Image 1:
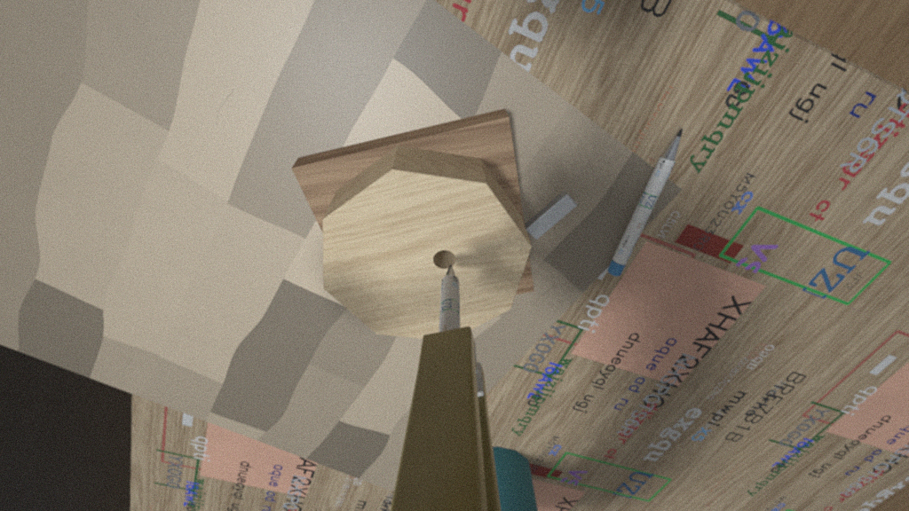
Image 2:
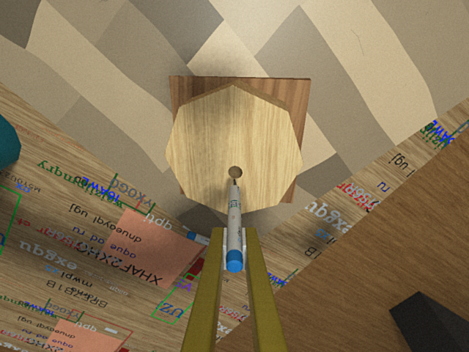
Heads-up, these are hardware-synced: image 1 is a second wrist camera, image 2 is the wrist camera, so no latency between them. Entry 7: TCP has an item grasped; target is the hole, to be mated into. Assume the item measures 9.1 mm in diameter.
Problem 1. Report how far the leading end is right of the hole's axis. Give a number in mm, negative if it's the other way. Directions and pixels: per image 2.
0.9

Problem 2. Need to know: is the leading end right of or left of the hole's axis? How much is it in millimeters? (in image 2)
0.9 mm right
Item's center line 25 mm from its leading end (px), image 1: (450, 290)
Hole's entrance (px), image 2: (235, 172)

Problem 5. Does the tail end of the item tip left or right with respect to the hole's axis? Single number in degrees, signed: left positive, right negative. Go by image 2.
-7

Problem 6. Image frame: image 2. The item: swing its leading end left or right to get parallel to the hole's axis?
Right
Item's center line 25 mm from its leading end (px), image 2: (234, 194)
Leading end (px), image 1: (450, 265)
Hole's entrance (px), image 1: (444, 259)
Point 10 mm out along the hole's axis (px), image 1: (444, 270)
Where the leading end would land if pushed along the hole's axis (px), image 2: (235, 175)
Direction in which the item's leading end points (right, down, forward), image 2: [0.00, -0.46, 0.89]
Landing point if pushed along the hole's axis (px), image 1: (450, 258)
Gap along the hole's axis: 6.7 mm

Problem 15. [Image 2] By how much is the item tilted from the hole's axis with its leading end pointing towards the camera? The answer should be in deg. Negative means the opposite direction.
-2
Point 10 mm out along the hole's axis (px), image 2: (233, 177)
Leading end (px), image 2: (234, 179)

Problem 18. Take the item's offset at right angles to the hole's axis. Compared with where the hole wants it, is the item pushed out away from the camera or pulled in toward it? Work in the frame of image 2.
Pushed out

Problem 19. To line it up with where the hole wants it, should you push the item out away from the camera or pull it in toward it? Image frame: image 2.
Pull in
